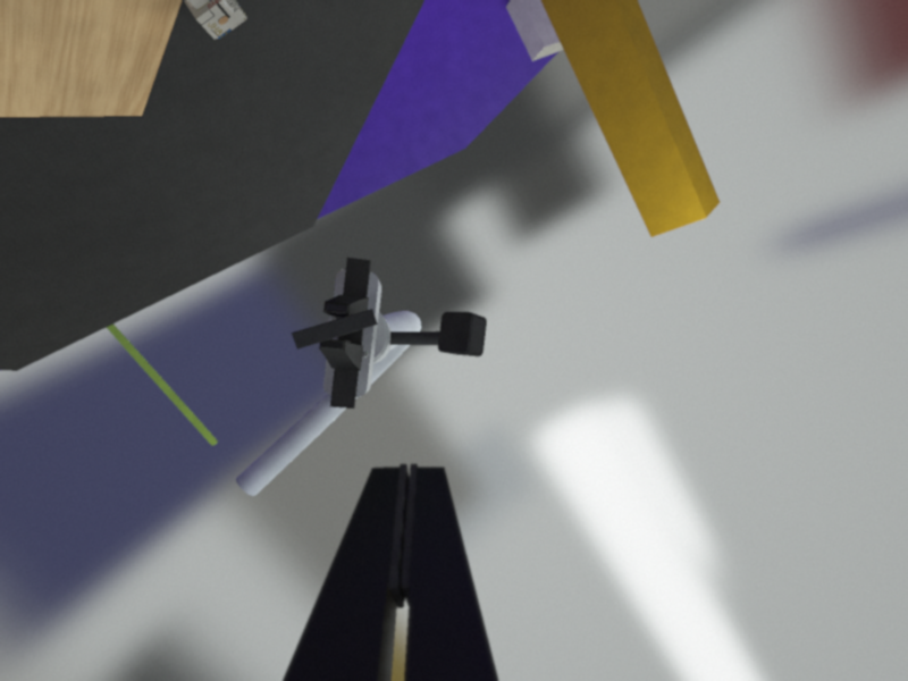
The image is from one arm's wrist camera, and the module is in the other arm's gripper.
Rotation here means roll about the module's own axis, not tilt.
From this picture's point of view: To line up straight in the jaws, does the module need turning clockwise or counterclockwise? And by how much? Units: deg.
Clockwise, 25 degrees
